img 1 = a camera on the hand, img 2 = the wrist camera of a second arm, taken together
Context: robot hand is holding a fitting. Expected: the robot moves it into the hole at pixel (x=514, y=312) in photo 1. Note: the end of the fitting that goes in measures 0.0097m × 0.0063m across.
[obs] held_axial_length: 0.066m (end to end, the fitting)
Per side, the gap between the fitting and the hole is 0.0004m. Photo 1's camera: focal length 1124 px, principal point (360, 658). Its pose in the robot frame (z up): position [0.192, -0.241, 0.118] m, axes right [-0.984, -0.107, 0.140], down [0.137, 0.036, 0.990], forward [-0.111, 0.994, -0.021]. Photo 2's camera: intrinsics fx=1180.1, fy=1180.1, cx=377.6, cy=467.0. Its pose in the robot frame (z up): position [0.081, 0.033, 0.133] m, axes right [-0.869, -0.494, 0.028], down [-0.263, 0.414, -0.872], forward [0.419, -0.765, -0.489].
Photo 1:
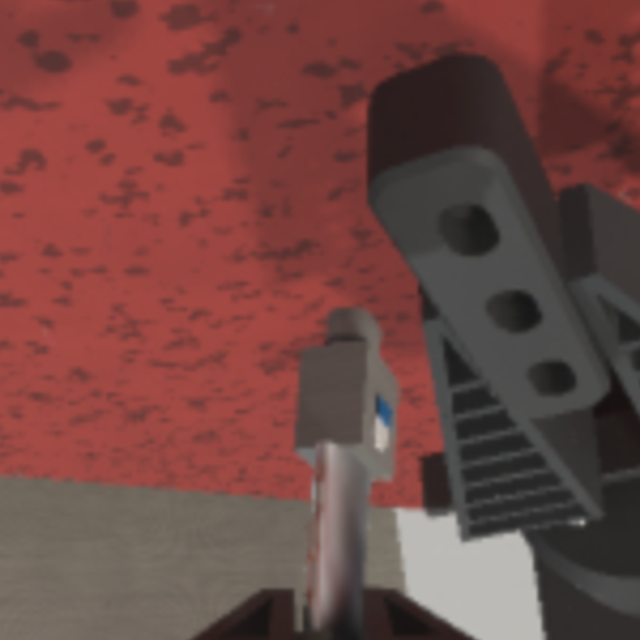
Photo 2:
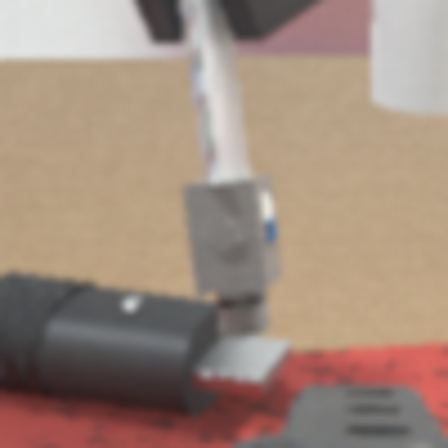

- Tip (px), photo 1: (354, 322)
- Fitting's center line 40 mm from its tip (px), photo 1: (334, 606)
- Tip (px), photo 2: (246, 332)
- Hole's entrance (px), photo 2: (372, 409)
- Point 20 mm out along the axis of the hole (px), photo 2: (375, 245)
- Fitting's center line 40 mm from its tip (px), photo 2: (208, 24)
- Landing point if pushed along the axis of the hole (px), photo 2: (246, 392)
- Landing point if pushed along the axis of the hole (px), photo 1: (355, 272)
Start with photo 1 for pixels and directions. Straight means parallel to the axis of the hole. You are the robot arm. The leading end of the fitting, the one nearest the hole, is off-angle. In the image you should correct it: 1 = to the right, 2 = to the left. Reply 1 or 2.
2
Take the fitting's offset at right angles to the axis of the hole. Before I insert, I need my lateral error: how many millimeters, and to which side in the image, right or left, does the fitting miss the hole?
22.6 mm, left
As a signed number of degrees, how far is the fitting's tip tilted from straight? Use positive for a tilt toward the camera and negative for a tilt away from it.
+8°
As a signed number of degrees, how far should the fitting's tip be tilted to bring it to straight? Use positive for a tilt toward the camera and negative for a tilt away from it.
-8°
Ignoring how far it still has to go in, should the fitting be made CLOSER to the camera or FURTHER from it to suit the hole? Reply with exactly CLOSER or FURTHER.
FURTHER
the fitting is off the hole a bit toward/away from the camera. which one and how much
toward, 10.5 mm
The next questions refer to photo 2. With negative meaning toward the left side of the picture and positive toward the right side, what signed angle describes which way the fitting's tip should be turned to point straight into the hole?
-7°
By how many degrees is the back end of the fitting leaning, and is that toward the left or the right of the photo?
7°, toward the left.
